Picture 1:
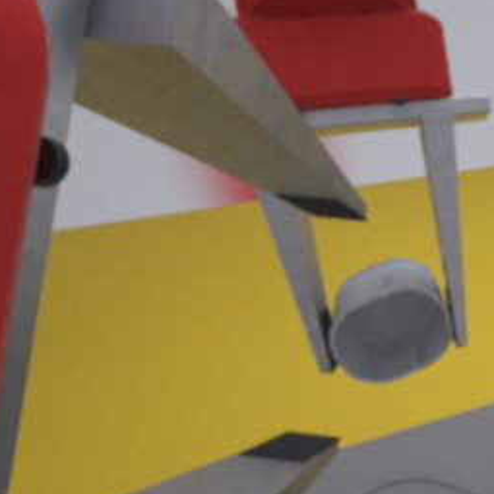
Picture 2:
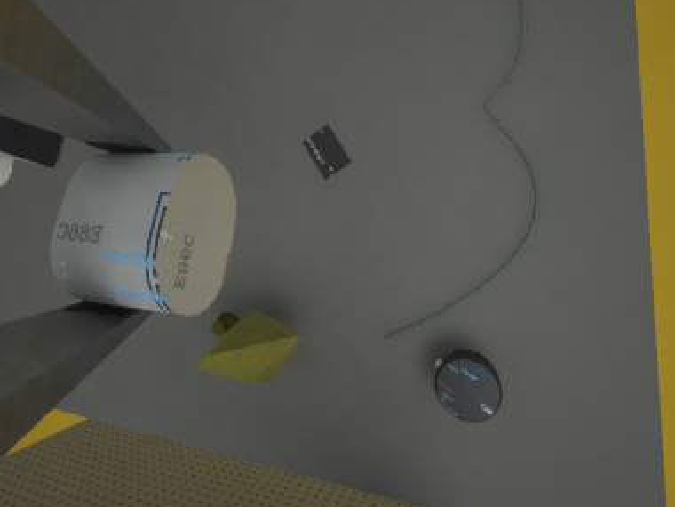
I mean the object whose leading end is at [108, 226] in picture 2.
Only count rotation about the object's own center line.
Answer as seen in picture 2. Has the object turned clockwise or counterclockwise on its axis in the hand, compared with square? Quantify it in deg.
14 degrees clockwise
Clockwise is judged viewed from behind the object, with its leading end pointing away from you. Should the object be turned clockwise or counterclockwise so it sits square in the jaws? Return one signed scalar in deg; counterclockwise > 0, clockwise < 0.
14
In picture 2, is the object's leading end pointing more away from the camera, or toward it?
away
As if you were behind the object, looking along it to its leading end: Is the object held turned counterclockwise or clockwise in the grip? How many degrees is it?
14 degrees clockwise
